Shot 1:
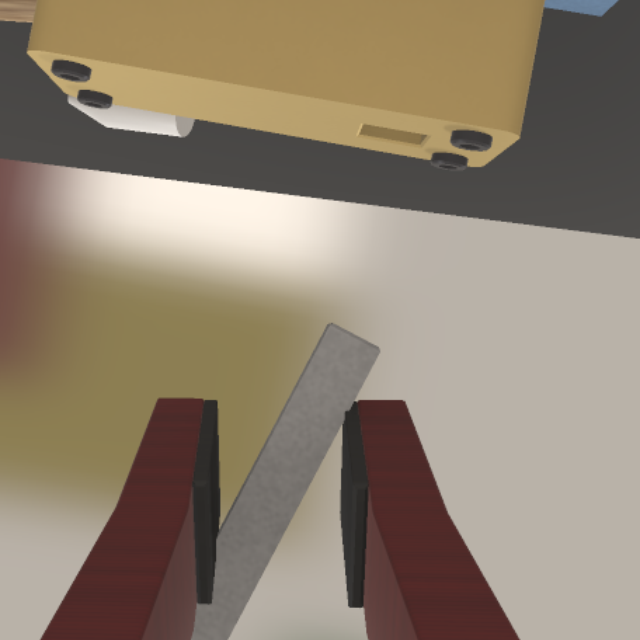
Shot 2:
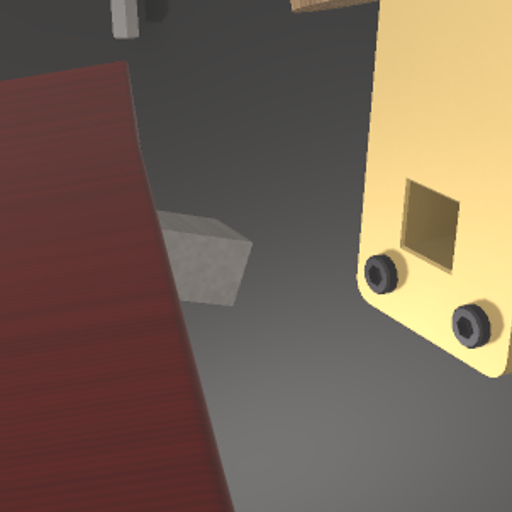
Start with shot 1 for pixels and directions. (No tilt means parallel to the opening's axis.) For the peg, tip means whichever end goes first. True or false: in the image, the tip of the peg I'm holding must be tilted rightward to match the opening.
False
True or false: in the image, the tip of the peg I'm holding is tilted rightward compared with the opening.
True
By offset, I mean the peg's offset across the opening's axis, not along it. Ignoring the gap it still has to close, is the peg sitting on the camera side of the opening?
No
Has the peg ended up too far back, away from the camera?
Yes
